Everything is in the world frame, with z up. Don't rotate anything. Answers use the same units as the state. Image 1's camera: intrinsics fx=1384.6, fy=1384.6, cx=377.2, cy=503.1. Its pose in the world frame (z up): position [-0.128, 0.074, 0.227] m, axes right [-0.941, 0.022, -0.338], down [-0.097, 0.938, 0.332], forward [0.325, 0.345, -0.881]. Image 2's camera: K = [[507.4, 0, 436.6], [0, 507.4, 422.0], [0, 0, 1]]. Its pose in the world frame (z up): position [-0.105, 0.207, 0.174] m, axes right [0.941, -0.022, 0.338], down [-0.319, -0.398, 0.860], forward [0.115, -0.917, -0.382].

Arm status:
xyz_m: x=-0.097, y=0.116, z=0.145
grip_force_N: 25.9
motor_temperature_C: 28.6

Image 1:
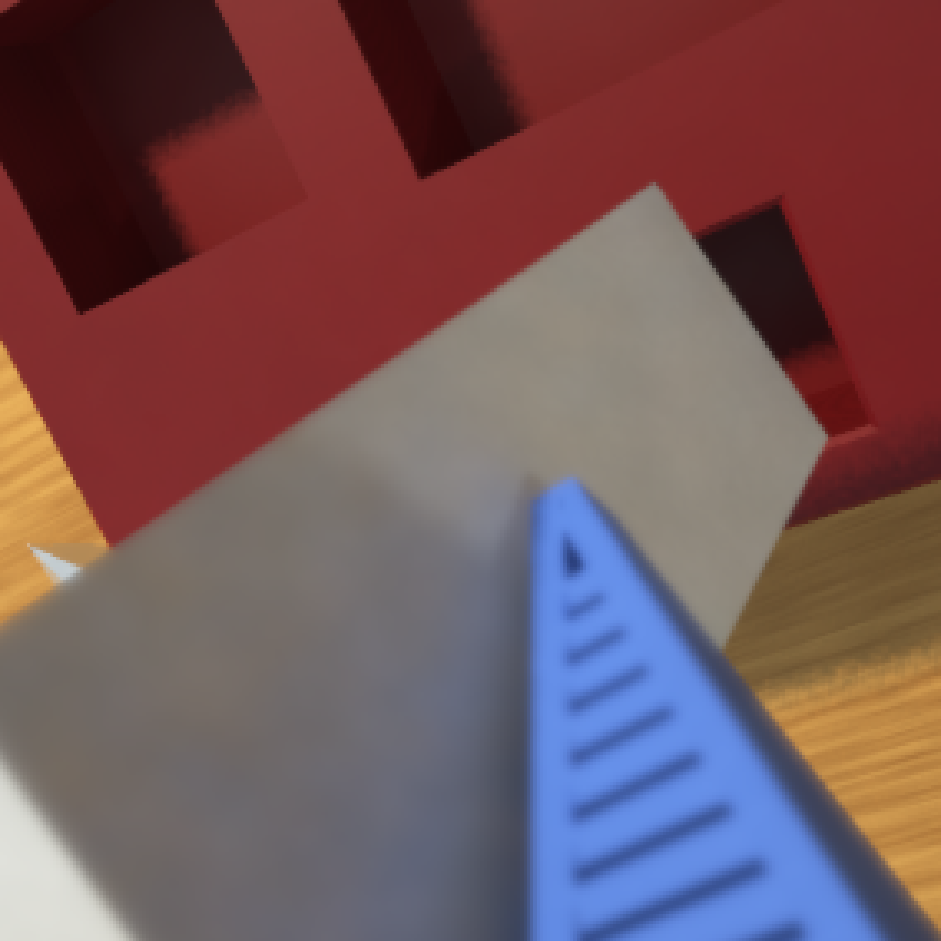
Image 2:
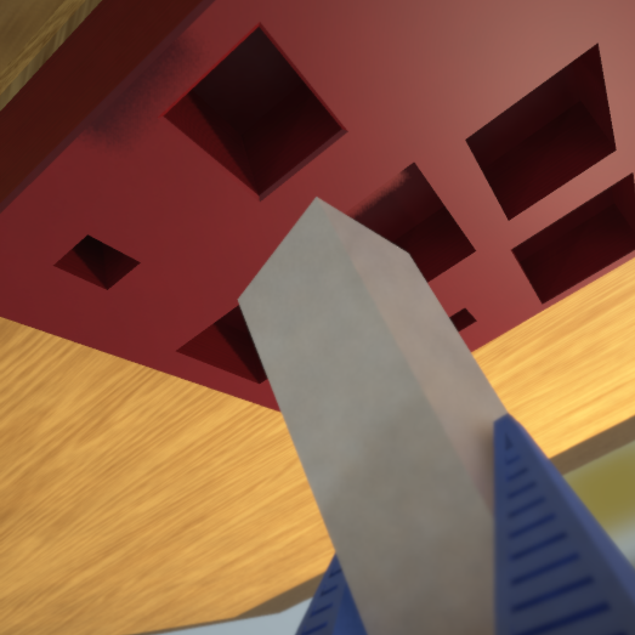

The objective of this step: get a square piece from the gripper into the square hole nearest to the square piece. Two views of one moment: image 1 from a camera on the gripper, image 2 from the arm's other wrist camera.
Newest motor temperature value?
28.6 C
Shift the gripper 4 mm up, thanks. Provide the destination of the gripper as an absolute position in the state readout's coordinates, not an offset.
x=-0.097, y=0.116, z=0.149
